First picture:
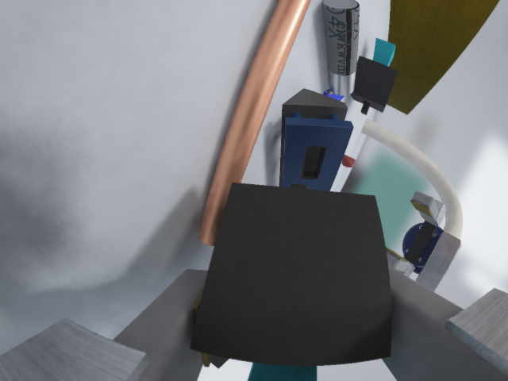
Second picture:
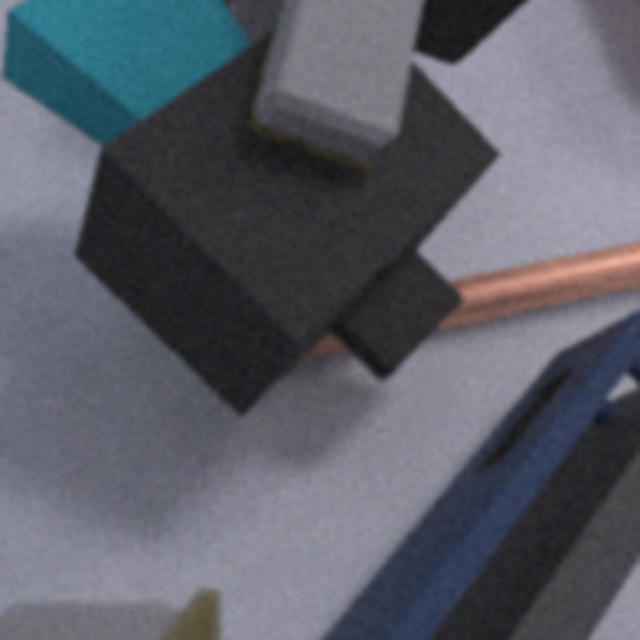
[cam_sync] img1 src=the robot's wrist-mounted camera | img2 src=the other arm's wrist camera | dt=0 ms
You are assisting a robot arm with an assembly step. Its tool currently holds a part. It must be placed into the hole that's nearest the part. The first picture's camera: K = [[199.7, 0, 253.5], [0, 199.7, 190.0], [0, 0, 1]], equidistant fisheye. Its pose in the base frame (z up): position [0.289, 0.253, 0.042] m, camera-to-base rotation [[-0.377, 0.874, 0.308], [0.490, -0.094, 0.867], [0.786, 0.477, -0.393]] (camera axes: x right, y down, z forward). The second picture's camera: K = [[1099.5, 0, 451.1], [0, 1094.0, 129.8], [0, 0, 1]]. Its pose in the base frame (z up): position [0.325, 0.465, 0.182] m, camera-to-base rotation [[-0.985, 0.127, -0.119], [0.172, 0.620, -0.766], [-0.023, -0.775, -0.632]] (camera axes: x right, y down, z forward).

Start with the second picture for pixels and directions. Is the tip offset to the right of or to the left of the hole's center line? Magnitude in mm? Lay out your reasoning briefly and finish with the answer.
Tip at (424, 340), hole at (525, 419)
Gap along the axis ≈ 21.2 mm
Pushed straight in, it lands at (503, 425)
Its miss has a component of 20.9 px to the left
Scale that way ≈ 5.64 px/mm
Offset = 20.9 / 5.64 = 3.7 mm
So: left, 3.7 mm
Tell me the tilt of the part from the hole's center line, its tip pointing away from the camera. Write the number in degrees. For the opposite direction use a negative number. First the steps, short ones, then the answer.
If it were straight, the part would be seen about 84° from end-on
It's seen about 89° from end-on
Its rear end leans 89 - 84 = 5° further from the camera, so its tip points nearer to the camera
So: -5
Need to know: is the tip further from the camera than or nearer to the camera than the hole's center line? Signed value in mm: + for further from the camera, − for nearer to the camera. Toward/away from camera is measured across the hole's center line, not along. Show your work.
The second picture: tip at (424, 340), hole at (525, 419)
The first picture: tip at (295, 198), hole at (312, 164)
Let g be the gap along the axis, d the offset away from the second picture's camera, and s the offset to the right in the second picture
s ≈ -3.7 mm
In the second picture it looks 22.7 mm out along the axis: 0.98 g + 0.21 d = 22.7
In the first picture it looks -9.3 mm across the axis (right is positive): -0.7 d + 0.71 s = -9.3
Solving: g = 21.1 mm, d = 9.5 mm
So: 9.5
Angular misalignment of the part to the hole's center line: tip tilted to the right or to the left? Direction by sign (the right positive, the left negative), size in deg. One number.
2
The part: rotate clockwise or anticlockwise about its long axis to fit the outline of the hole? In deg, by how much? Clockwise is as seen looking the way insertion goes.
anticlockwise, 1°
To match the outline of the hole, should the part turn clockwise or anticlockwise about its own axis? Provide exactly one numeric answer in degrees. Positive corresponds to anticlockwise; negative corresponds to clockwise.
1
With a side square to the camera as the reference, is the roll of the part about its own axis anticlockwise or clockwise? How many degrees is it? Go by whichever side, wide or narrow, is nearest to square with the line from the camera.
anticlockwise, 28°
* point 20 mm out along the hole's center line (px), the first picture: (317, 198)
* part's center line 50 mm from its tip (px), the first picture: (286, 323)
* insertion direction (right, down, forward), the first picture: [0.06, -0.83, 0.56]
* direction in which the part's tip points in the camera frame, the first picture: [0.14, -0.82, 0.55]
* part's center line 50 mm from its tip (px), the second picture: (236, 150)
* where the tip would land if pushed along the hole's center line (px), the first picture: (293, 161)
